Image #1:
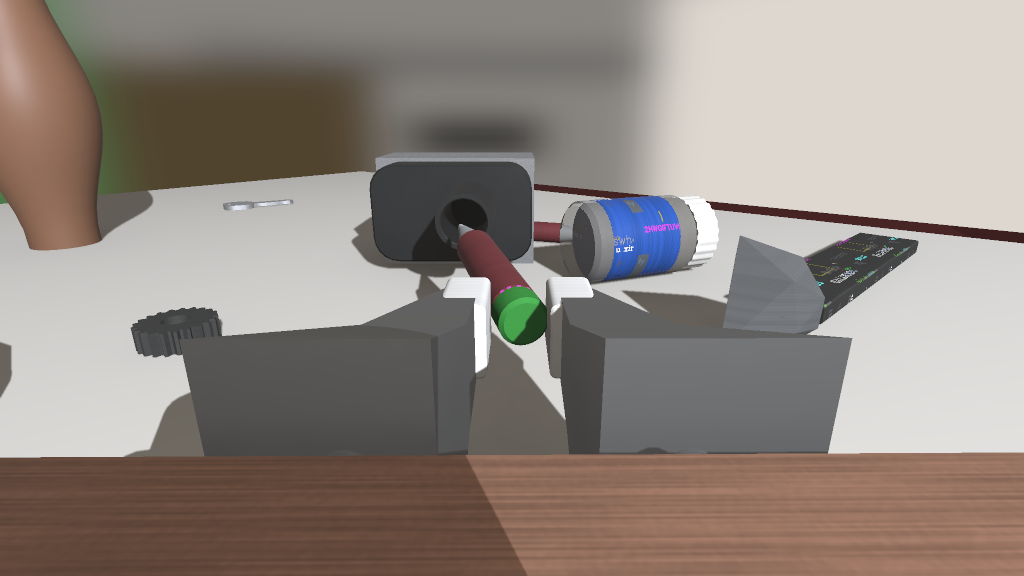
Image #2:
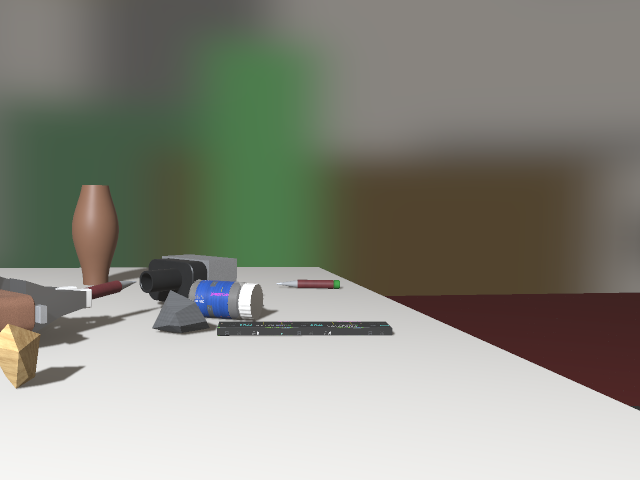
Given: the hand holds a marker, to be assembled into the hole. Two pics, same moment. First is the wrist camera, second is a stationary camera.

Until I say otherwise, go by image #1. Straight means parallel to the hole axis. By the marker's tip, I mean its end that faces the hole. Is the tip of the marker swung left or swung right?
It's swung left.

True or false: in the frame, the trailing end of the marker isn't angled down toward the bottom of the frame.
False

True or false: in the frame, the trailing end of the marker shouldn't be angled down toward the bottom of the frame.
True

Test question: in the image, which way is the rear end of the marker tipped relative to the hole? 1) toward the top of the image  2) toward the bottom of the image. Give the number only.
2

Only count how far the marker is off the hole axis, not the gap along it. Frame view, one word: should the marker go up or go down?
down

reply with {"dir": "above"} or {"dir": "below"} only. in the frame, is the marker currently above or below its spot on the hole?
{"dir": "above"}

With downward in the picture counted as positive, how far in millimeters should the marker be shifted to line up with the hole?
+1 mm
